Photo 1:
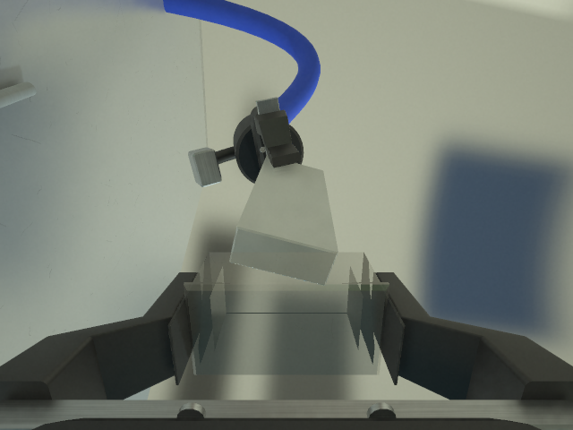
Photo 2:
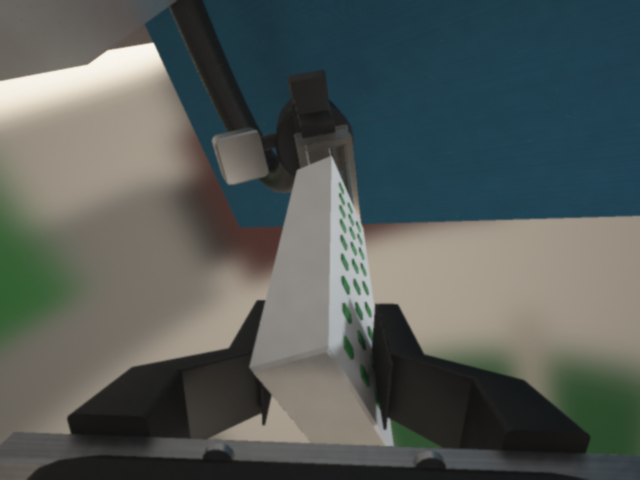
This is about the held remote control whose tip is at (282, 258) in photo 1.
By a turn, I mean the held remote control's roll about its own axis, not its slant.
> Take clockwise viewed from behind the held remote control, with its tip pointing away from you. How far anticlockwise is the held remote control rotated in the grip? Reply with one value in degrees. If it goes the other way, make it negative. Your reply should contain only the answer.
24
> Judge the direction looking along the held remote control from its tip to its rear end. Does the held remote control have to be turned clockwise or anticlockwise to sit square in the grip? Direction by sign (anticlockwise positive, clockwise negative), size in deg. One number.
24
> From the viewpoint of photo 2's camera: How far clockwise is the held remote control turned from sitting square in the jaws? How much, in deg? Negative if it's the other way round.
-24
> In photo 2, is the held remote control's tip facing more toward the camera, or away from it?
Away
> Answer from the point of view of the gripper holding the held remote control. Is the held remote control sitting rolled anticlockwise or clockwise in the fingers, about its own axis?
Anticlockwise
